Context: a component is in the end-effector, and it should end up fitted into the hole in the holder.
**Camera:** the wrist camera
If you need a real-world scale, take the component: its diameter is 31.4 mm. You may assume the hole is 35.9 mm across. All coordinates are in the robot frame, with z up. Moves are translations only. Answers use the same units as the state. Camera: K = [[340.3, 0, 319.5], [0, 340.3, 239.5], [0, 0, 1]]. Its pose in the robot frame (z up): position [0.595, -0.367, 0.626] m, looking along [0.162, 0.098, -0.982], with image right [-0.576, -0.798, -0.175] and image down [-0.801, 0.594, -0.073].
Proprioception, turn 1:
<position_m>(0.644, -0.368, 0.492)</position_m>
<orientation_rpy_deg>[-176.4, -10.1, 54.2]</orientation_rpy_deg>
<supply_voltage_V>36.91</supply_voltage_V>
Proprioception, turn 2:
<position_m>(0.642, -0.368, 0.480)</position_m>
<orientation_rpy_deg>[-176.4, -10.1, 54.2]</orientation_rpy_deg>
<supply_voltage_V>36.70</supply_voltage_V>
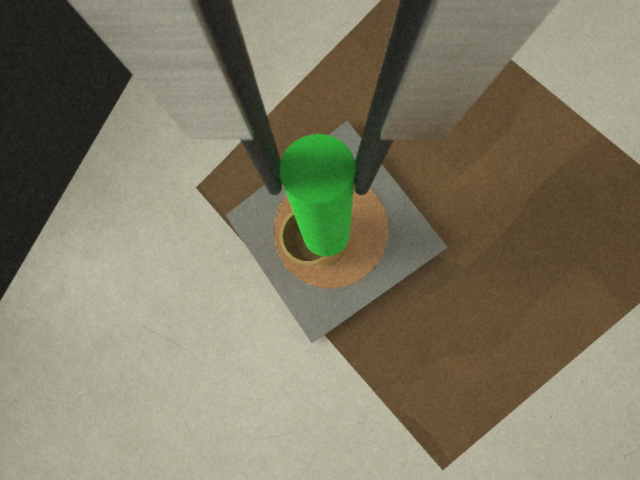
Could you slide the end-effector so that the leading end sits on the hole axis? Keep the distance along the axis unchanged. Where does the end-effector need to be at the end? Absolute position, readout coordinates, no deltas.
(0.650, -0.356, 0.480)
